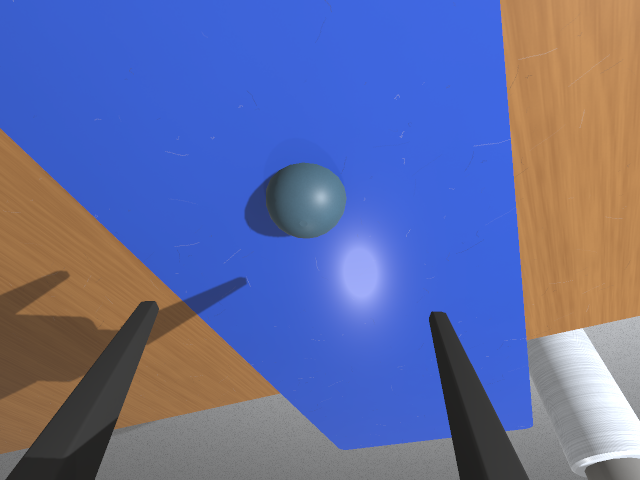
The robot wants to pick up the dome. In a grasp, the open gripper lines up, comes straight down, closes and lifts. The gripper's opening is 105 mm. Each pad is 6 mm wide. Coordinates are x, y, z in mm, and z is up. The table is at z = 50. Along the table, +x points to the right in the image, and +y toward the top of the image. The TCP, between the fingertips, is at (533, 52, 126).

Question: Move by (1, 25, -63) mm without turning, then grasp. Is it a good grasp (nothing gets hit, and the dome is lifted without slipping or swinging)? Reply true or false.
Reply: false
